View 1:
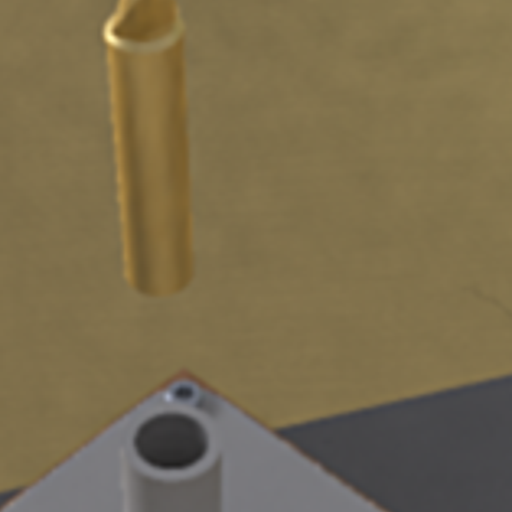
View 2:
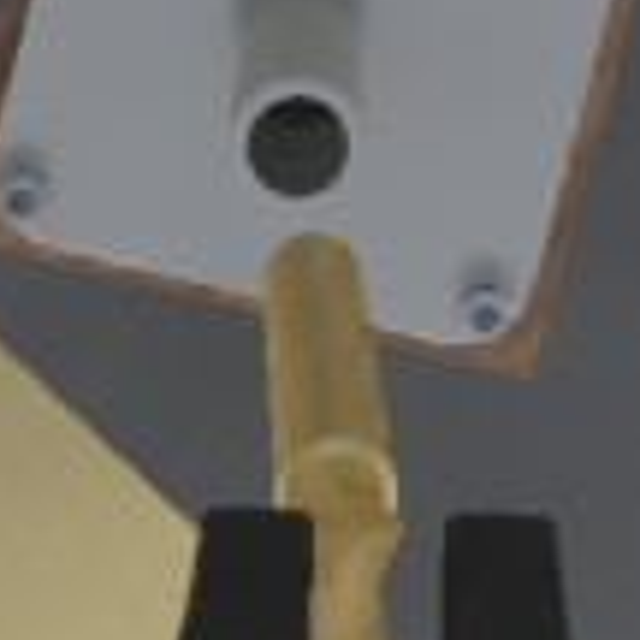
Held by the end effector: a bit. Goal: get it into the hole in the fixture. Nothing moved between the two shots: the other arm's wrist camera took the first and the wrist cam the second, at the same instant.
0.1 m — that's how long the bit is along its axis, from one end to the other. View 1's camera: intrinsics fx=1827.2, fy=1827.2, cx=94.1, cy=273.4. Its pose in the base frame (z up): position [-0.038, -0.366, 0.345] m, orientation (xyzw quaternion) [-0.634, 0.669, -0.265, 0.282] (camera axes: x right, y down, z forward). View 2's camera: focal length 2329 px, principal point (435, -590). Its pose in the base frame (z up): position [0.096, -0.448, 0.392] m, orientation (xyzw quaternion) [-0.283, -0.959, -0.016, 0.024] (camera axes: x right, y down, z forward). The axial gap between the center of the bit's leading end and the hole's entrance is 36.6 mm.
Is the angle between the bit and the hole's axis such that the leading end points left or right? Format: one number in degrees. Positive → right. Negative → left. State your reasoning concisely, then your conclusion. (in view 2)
Leading end at (311, 277)
50 mm back along its center line: (341, 534)
If it were straight, that would be at (311, 533)
The difference has a component of 30.1 px right
At about 13.18 px/mm, that's 30.1 / 13.18 = 2.3 mm
Its rear end leans asin(2.3 / 50) = 3° that way, so its leading end points left
Answer: -3
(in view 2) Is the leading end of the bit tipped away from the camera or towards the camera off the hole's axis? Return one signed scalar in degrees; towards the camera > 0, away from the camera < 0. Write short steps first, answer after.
If it were straight, the bit would be seen about 21° from end-on
It's seen about 22° from end-on
Its rear end leans 22 - 21 = 1° away from the camera, so its leading end points towards the camera
Answer: 1
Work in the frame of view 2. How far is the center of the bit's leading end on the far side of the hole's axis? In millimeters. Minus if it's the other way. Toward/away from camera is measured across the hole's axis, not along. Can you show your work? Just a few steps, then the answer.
View 2: leading end at (311, 277), hole at (297, 147)
View 1: leading end at (160, 276), hole at (171, 441)
Let g be the gap along the axis, d the offset away from view 2's camera, and s the offset to the right in view 2
s ≈ 1.5 mm
In view 2 it looks 12.1 mm out along the axis: 0.32 g + 0.95 d - 0.01 s = 12.1
In view 1 it looks 22.9 mm out along the axis: 0.65 g + 0.39 d - 0.66 s = 22.9
Solving: g = 36.5 mm, d = 0.5 mm
Answer: 0.5
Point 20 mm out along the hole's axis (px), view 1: (169, 352)
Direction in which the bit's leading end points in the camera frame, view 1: [0.07, 0.69, 0.73]
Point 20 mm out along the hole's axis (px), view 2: (297, 210)
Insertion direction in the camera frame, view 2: [-0.05, -0.02, 1.00]
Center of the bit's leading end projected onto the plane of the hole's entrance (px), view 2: (310, 150)
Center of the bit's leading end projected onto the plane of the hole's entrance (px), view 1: (164, 446)
